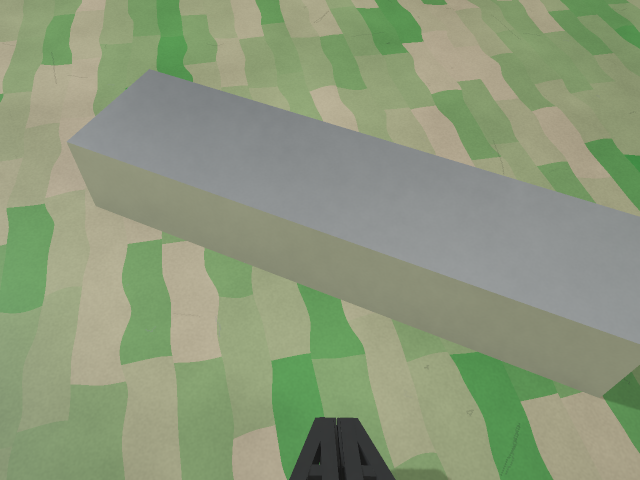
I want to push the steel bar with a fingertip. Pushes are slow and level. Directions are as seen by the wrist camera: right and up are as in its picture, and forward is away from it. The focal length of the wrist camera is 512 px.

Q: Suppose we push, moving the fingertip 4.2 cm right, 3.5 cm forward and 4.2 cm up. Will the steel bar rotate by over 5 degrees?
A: Yes
